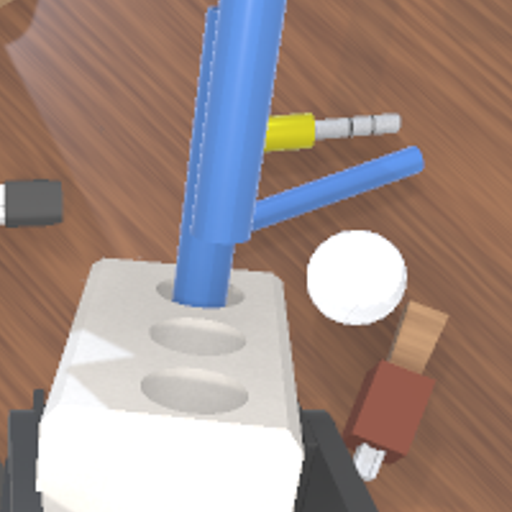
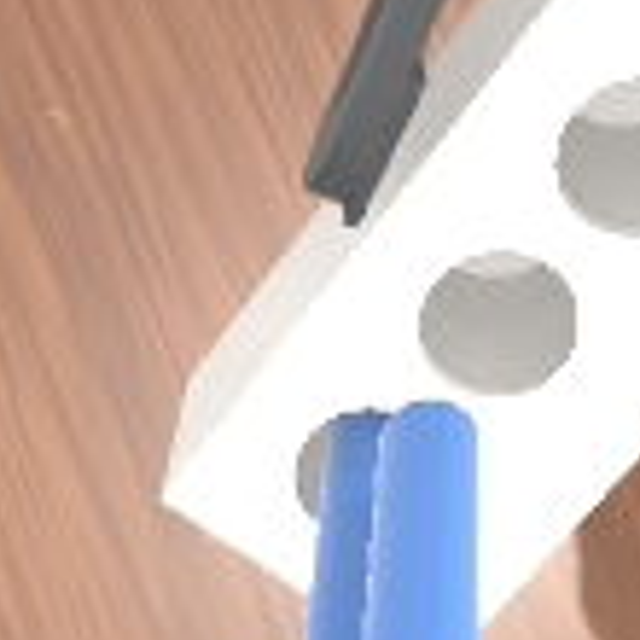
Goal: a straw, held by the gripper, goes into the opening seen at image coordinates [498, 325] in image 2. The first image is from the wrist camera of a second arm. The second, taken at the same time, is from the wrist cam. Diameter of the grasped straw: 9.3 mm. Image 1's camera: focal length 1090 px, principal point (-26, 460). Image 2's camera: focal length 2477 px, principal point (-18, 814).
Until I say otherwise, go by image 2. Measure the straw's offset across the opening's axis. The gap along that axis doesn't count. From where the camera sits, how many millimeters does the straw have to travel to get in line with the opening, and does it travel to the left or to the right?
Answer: 6 mm, to the right
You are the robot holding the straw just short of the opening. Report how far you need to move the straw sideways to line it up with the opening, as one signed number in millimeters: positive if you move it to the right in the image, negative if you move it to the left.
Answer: +6 mm
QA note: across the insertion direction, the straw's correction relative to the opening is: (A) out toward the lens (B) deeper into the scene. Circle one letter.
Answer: A
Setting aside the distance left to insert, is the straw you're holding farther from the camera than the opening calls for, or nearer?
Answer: Farther
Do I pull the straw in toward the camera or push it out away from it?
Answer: Pull it in toward the camera, 5 mm.
